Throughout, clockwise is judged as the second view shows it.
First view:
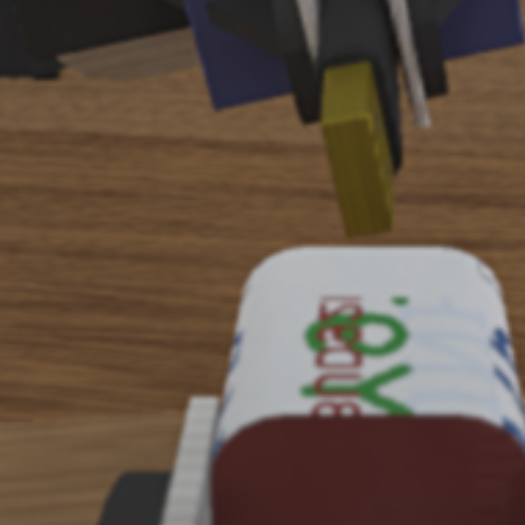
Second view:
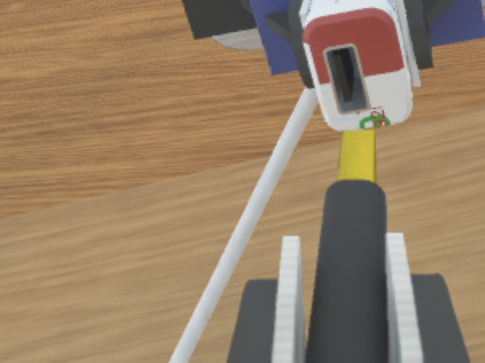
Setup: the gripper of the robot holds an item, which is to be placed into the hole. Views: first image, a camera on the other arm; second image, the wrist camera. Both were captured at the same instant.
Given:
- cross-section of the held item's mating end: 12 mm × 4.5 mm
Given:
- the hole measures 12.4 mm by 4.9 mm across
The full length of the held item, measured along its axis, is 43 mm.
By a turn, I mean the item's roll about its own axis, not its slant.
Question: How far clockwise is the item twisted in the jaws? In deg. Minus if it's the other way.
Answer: 0
